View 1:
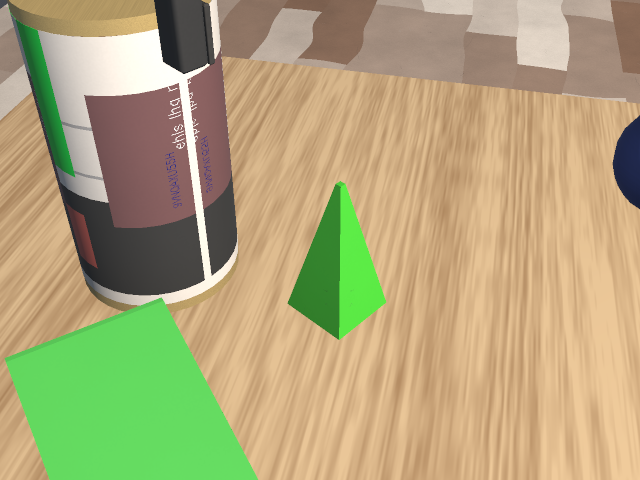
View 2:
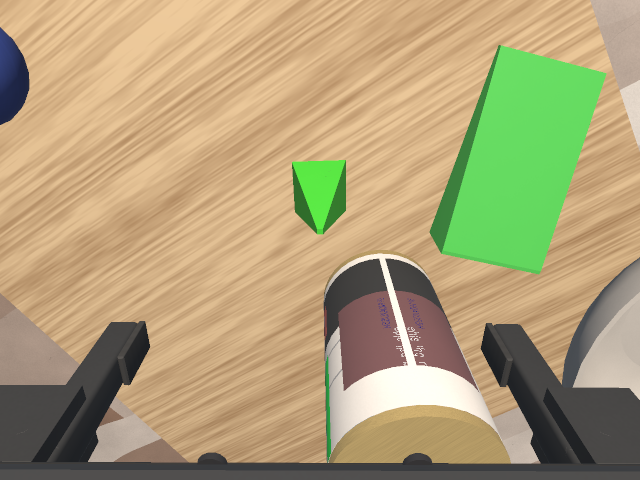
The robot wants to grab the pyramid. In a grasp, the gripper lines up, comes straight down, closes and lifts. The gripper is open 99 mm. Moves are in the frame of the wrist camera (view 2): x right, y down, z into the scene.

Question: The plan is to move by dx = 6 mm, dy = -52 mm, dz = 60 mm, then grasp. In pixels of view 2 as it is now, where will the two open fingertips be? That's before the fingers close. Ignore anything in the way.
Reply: (216, 182) and (445, 184)

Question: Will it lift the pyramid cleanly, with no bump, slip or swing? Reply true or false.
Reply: false
